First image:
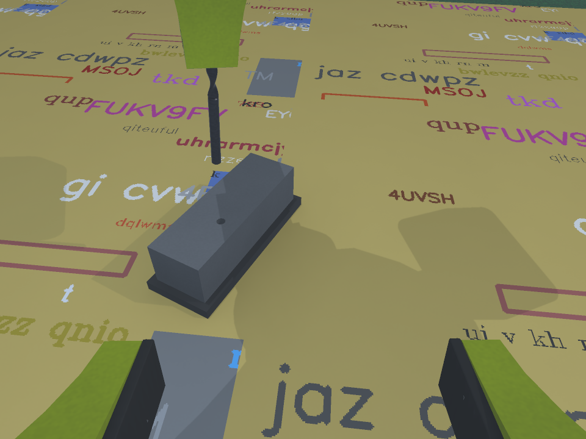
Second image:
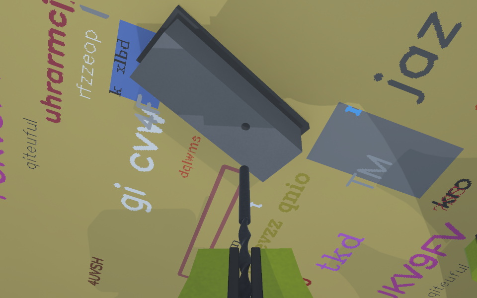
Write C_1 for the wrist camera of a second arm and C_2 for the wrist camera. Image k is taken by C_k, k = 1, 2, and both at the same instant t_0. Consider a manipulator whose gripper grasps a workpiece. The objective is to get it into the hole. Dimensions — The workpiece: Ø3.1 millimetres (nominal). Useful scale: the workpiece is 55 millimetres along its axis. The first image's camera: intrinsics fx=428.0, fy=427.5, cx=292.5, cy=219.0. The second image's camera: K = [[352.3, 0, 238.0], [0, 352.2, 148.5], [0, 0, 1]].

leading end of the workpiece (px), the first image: (216, 162)
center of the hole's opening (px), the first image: (220, 221)
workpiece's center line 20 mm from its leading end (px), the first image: (213, 110)
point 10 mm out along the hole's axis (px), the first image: (218, 201)
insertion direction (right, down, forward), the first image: [-0.02, 0.73, 0.68]
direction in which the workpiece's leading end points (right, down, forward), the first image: [-0.09, 0.68, 0.73]
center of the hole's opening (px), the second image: (245, 126)
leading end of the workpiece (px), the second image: (244, 168)
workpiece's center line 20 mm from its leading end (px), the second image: (244, 210)
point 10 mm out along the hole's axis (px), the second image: (243, 140)
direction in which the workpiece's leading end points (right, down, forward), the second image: [0.01, -0.51, 0.86]
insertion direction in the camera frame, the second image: [0.10, -0.55, 0.83]
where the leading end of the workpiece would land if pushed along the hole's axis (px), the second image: (250, 124)
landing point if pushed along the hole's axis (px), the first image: (224, 224)
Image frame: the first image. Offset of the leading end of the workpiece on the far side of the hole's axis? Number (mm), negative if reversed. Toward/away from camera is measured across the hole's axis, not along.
-1.9
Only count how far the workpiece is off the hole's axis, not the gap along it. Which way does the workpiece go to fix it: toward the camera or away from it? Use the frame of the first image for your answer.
Away from the camera, 1.9 mm.
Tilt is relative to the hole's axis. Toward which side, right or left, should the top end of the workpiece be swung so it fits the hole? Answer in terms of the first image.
left
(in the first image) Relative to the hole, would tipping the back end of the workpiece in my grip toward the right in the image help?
No
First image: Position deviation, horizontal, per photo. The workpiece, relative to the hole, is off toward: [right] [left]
Right
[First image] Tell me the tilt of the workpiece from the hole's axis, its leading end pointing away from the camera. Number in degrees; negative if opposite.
5.1
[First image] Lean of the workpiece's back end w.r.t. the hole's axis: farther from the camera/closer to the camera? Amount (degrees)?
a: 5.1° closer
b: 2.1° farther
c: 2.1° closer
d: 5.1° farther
a
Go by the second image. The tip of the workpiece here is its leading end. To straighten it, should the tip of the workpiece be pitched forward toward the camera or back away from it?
The tip should be pitched forward toward the camera.
